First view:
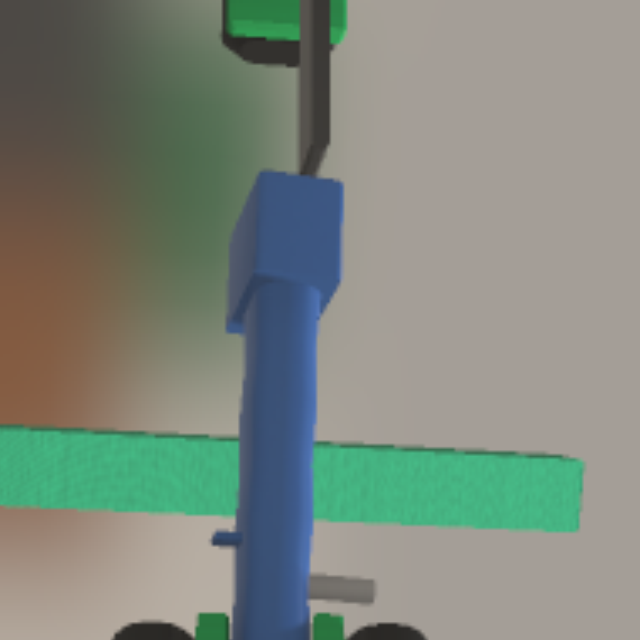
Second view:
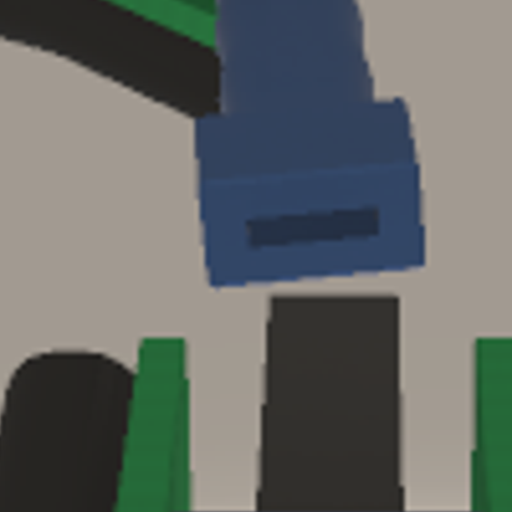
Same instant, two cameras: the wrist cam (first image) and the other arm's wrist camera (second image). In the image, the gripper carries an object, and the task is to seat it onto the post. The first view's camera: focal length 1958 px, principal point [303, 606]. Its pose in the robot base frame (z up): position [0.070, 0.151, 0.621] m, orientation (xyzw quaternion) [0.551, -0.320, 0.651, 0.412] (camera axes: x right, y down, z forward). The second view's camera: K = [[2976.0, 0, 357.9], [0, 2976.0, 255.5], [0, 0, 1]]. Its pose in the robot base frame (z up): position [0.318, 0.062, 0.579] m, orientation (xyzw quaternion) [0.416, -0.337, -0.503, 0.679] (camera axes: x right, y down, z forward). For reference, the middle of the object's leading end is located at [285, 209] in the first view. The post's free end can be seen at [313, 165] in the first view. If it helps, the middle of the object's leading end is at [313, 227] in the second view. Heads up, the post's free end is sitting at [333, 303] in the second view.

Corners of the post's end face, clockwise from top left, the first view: [311, 146], [329, 147], [315, 183], [298, 182]
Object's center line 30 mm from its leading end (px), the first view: [271, 562]
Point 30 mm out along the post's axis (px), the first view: [312, 518]
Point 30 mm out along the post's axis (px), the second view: [337, 94]
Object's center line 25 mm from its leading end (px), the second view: [291, 47]
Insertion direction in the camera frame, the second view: [0.00, 0.43, -0.90]
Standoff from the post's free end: 5 mm
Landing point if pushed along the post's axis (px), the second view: [311, 262]
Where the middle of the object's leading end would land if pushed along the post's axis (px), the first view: [285, 157]
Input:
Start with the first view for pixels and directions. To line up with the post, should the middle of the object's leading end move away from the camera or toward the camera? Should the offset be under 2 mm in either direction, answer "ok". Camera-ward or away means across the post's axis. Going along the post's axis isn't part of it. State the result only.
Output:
ok
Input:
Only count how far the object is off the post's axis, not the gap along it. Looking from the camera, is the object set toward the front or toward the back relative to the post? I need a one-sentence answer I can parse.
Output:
It is set toward the front.
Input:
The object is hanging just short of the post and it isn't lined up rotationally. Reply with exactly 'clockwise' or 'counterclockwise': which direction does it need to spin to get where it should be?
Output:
counterclockwise
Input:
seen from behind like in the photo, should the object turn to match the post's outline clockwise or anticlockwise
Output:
anticlockwise
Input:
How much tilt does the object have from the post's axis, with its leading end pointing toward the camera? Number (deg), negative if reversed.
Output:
-4
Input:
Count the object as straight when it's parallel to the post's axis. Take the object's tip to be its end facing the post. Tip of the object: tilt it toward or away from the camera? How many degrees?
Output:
Toward, 4°
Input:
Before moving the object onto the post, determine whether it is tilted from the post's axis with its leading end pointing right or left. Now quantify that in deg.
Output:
Right, 2°
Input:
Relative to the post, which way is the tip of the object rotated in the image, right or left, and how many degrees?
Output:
Right, 2 degrees
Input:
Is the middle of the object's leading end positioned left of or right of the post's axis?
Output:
Left
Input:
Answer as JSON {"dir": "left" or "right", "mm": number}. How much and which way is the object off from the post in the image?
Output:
{"dir": "left", "mm": 2}
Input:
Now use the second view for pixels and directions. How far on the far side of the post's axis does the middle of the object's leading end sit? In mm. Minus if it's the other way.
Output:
-2
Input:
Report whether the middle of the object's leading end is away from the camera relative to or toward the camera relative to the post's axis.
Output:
Toward
